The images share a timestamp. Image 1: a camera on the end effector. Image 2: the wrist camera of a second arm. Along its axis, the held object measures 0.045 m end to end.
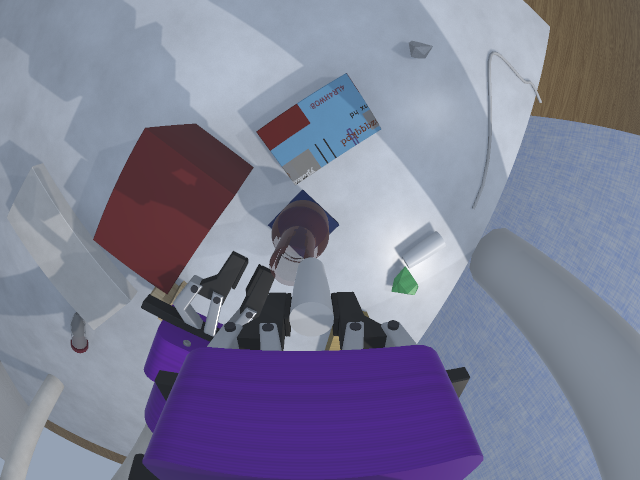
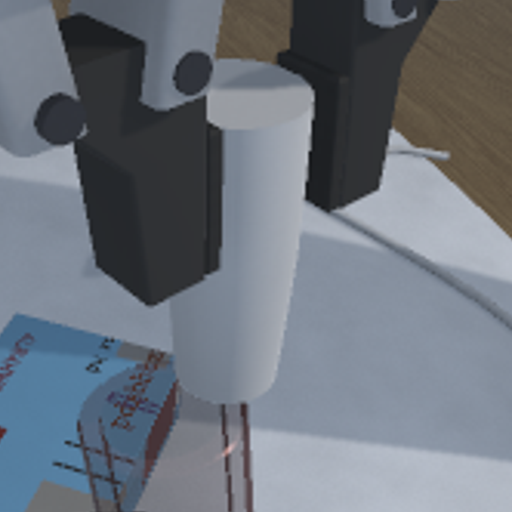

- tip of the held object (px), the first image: [311, 269]
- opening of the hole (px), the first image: [290, 266]
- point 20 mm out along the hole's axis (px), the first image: [286, 281]
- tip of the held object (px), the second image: [225, 368]
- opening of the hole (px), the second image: [162, 414]
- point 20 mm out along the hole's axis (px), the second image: [145, 301]
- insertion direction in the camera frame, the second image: [0.19, 0.79, 0.59]
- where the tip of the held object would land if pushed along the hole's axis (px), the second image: [226, 377]
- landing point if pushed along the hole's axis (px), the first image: [311, 268]
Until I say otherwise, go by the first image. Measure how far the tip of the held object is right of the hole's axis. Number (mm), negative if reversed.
11.6
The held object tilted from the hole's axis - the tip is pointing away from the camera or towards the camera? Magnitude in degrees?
5.2° towards
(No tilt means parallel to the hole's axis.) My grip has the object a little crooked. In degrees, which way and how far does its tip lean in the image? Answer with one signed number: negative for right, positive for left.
3.9°
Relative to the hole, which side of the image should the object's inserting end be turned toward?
Right
